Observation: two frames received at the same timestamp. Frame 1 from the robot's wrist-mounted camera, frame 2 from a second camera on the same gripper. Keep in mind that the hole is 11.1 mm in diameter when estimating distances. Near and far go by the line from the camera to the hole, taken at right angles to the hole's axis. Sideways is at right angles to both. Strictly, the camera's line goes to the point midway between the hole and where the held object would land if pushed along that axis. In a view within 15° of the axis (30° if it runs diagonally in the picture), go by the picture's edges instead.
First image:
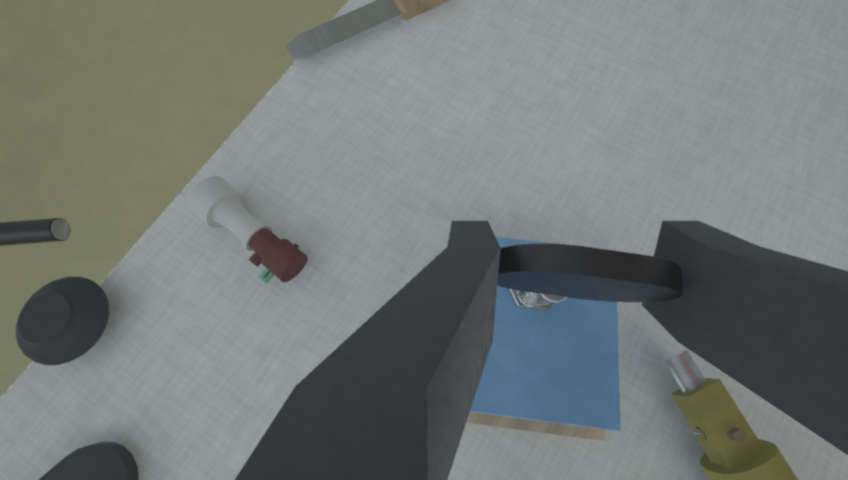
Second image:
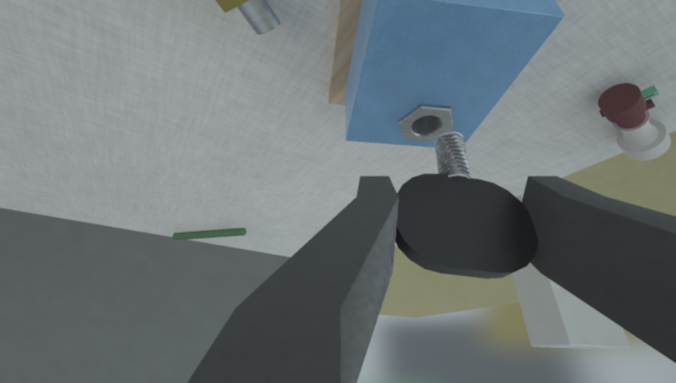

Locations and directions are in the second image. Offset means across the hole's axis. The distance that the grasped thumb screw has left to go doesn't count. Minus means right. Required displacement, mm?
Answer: 6.8 mm
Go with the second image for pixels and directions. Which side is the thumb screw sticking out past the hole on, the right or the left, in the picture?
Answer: right
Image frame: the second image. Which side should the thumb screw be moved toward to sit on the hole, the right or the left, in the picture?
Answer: left
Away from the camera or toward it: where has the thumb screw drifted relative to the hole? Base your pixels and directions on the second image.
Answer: Toward it
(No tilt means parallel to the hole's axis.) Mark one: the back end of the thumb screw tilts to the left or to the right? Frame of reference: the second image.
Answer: left
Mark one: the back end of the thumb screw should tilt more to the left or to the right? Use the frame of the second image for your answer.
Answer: right
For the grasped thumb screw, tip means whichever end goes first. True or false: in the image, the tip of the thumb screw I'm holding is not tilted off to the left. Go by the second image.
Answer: True
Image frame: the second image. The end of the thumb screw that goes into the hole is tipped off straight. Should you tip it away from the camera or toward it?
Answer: toward
